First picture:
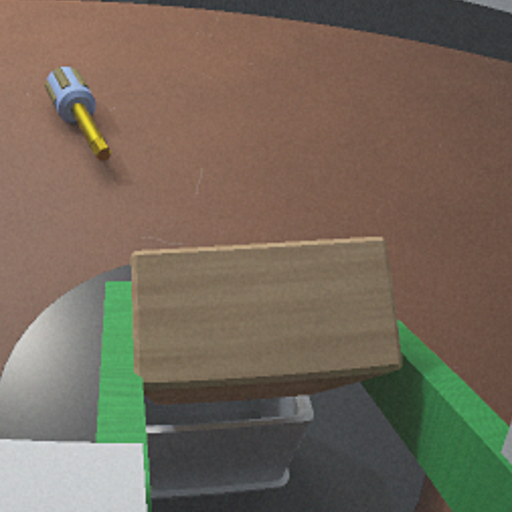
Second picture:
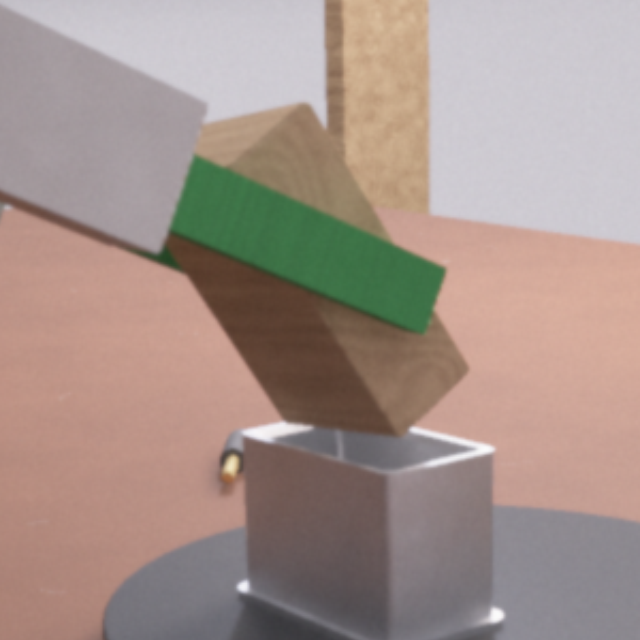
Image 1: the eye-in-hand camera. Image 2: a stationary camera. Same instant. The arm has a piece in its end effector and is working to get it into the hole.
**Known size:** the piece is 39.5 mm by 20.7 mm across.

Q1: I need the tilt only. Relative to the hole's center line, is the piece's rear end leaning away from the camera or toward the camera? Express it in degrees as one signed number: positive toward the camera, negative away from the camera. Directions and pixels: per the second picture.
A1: 15
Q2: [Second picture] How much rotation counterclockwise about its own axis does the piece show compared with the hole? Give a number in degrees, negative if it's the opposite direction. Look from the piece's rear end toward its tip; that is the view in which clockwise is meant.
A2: -3
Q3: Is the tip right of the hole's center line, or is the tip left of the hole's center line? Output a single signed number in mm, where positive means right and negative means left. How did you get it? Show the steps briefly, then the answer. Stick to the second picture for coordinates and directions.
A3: Tip at (375, 400), hole at (362, 440)
Gap along the axis ≈ 8.5 mm
Pushed straight in, it lands at (375, 442)
Its miss has a component of 13.0 px right
Scale that way ≈ 5.1 px/mm
Offset = 13.0 / 5.1 = 2.5 mm
=> 2.5
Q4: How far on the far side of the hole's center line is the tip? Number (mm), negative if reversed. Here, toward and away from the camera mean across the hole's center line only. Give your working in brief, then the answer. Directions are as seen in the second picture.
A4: The second picture: tip at (375, 400), hole at (362, 440)
The first picture: tip at (233, 359), hole at (216, 382)
Let g be the gap along the axis, d the offset away from the second picture's camera, and s the offset to the right in the second picture
s ≈ 2.5 mm
In the second picture it looks 7.8 mm out along the axis: 0.97 g + 0.24 d = 7.8
In the first picture it looks 2.6 mm across the axis (right is positive): -0.94 d + 0.35 s = 2.6
Solving: g = 8.5 mm, d = -1.8 mm
=> -1.8
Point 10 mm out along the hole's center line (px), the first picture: (222, 358)
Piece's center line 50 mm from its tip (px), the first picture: (259, 323)
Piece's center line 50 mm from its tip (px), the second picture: (242, 191)
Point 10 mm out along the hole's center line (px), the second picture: (362, 391)
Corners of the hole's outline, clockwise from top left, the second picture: (258, 432), (340, 415), (475, 449), (389, 469)
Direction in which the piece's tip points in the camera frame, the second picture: [0.55, 0.76, 0.35]
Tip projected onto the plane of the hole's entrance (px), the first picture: (228, 379)
